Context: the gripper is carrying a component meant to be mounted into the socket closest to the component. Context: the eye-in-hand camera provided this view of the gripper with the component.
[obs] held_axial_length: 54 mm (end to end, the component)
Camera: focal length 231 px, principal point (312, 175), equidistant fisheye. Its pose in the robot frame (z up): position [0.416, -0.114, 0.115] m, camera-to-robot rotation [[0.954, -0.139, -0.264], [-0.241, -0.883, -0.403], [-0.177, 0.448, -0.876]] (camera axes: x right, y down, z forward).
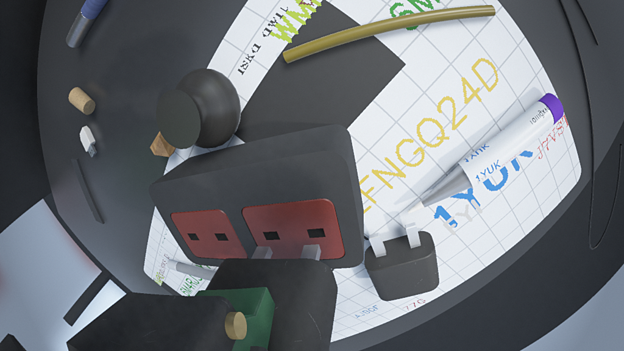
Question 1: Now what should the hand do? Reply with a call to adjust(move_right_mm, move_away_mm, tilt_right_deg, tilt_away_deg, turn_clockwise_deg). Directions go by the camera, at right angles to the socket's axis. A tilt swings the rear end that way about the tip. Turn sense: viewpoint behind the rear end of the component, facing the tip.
adjust(0.0, 0.0, 0, 0, 0)

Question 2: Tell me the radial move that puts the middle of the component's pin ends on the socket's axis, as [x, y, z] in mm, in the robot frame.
[0.0, 0.1, 0.0]

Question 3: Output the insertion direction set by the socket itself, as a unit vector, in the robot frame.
[0.00, 0.00, -1.00]

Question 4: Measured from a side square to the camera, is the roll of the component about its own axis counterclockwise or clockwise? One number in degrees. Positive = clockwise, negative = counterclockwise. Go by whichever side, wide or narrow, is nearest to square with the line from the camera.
-32
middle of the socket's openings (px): (293, 234)
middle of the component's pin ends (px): (288, 248)
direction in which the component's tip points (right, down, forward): [0.18, -0.46, 0.87]
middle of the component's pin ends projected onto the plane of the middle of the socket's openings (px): (293, 234)
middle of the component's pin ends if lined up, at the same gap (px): (287, 248)
